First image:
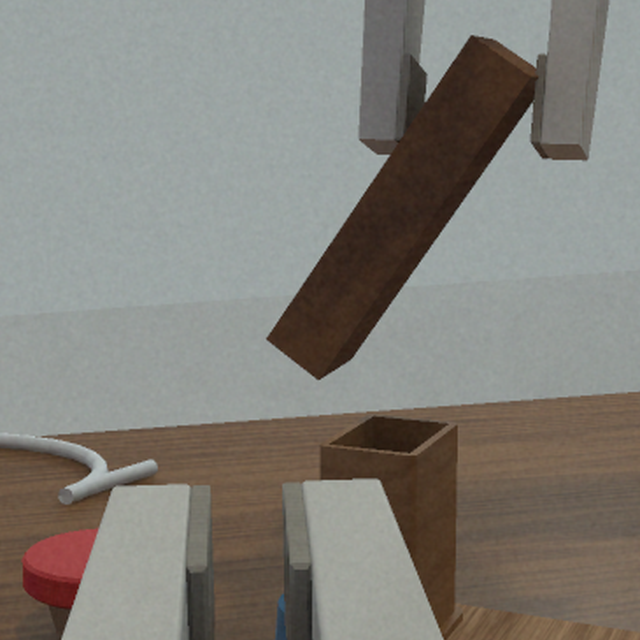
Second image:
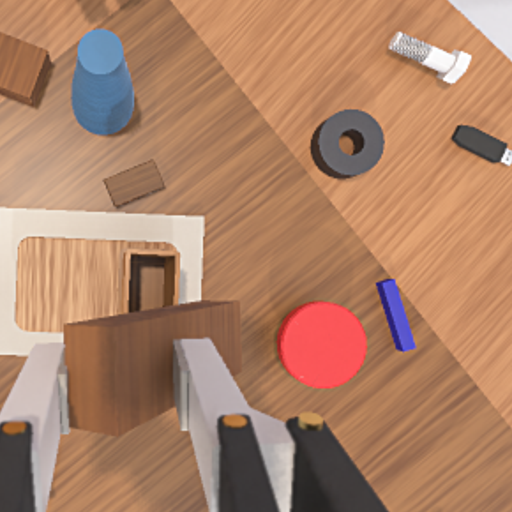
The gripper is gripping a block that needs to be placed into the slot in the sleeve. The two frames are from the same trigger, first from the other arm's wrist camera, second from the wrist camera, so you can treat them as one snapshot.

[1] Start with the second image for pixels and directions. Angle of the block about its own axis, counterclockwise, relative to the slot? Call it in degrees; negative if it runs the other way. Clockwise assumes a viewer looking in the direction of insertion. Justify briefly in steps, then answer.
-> Across its tip, its midline runs from (220, 300) to (222, 369)
Matched to the slot, that would run from (222, 300) to (220, 369)
So it's rolled about 4° counterclockwise
=> 4
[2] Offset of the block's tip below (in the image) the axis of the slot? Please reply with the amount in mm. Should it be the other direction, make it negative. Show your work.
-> Tip at (221, 335), slot at (151, 290)
Gap along the axis ≈ 14.9 mm
Pushed straight in, it lands at (213, 330)
Its miss has a component of 40.4 px down in the image
Scale that way ≈ 2.38 px/mm
Offset = 40.4 / 2.38 = 17.0 mm
=> 17.0
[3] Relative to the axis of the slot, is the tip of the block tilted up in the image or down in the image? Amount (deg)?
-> 1 deg up
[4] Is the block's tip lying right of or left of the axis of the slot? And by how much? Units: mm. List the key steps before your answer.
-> Tip at (221, 335), slot at (151, 290)
Gap along the axis ≈ 14.9 mm
Pushed straight in, it lands at (213, 330)
Its miss has a component of 62.2 px right
Scale that way ≈ 2.38 px/mm
Offset = 62.2 / 2.38 = 26.1 mm
=> 26.1 mm right
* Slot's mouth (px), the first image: (390, 433)
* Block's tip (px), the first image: (309, 350)
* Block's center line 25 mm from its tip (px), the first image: (364, 270)
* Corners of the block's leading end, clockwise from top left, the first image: (265, 339), (301, 322), (351, 360), (318, 380)
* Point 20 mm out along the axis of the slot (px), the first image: (391, 348)
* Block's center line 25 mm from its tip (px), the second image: (193, 344)
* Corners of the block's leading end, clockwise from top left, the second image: (201, 300), (240, 300), (242, 371), (203, 367)
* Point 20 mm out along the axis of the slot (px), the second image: (155, 292)
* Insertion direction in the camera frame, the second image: [-0.02, 0.00, 1.00]
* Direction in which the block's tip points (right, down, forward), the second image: [0.55, -0.02, 0.84]
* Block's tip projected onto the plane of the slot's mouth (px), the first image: (309, 408)
